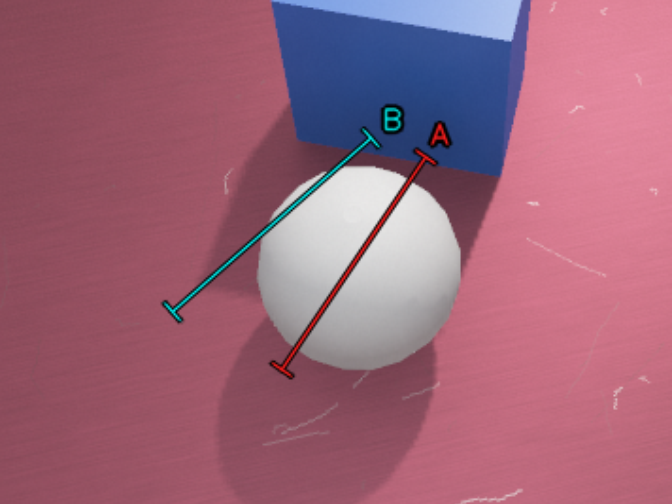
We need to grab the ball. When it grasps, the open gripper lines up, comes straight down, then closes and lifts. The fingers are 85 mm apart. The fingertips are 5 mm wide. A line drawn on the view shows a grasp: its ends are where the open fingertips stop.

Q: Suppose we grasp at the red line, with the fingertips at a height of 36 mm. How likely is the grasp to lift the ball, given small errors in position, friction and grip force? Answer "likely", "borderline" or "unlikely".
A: likely
